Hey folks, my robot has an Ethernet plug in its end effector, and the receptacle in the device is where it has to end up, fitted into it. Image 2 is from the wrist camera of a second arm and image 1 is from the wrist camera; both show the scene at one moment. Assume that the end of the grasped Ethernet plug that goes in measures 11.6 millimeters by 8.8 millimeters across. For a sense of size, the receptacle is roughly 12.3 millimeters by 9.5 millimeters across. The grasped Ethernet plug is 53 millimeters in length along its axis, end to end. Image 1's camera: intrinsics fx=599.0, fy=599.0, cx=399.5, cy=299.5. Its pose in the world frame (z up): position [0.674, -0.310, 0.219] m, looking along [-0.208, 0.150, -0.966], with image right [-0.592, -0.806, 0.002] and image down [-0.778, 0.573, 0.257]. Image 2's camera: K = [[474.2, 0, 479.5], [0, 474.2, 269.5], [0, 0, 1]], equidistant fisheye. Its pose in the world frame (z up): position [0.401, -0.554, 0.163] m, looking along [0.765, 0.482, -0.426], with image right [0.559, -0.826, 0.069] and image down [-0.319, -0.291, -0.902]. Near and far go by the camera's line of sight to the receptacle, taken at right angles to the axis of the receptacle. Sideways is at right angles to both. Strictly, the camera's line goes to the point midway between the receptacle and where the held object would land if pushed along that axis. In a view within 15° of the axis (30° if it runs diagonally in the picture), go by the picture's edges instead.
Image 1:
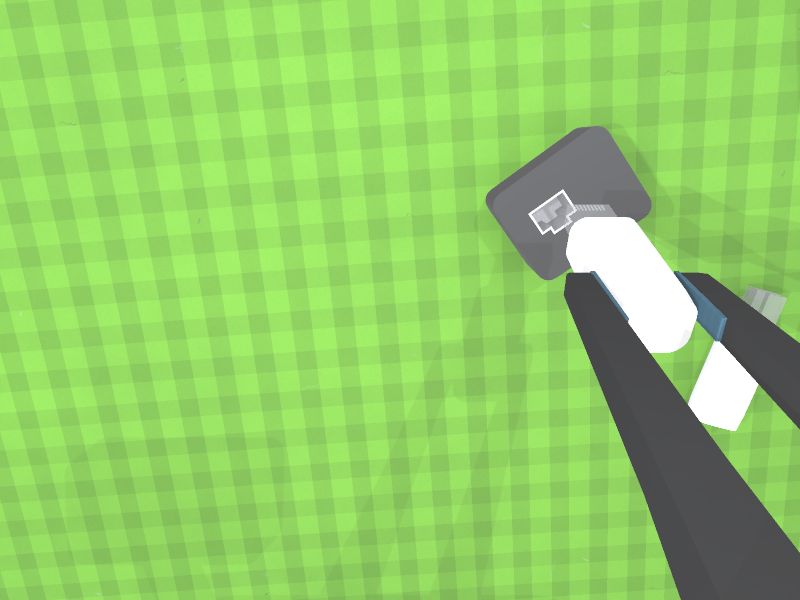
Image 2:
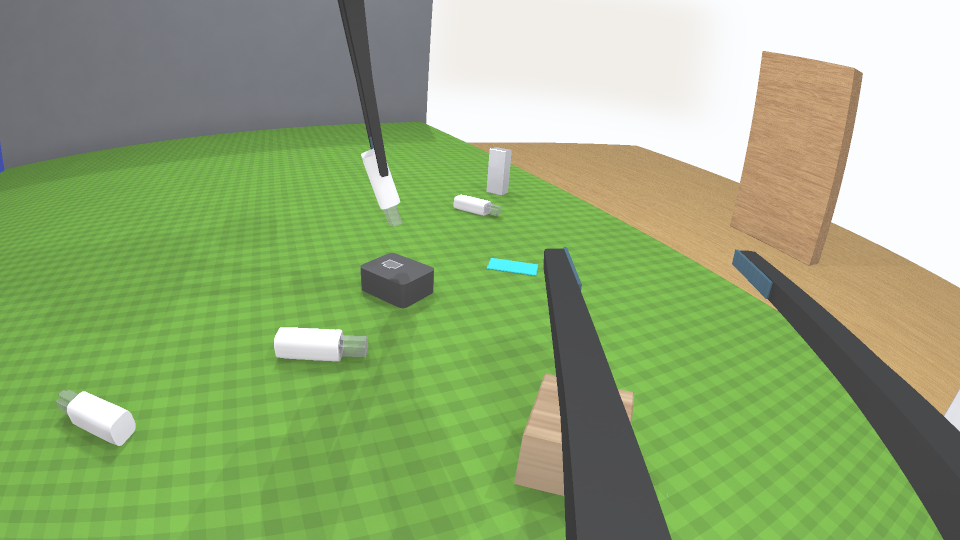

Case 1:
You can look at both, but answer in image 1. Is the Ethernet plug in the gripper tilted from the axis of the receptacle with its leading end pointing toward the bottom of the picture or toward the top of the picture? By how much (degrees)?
18 degrees up
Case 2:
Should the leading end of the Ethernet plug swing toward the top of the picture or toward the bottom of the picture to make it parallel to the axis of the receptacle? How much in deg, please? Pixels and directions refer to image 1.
18 degrees down
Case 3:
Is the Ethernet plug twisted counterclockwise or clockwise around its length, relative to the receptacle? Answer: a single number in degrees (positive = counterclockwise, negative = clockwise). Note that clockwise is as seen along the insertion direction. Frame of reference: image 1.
-36
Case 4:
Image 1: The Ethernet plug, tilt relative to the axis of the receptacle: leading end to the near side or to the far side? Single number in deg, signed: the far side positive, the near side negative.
-8
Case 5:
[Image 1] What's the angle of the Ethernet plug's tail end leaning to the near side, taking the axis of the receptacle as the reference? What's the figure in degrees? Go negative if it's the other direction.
-8
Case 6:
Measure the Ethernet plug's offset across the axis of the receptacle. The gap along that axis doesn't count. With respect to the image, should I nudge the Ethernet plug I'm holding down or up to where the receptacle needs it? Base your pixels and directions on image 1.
down
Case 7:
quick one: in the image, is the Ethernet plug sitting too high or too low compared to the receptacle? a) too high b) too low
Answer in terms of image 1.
a
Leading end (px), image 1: (585,214)
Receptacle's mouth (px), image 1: (552,212)
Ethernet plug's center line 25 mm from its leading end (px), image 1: (612,259)
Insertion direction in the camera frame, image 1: [0.00, -0.26, 0.97]
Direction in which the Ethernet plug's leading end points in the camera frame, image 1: [-0.01, -0.56, 0.83]
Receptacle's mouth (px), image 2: (392,264)
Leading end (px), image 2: (396,222)
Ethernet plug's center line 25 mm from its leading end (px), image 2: (384,190)
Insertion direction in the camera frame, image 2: [-0.07, 0.90, 0.43]
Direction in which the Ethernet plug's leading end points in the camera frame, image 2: [0.24, 0.82, 0.51]
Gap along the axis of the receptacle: 32.0 mm
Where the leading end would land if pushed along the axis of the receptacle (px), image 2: (396,264)
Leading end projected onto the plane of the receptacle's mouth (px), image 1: (556,203)
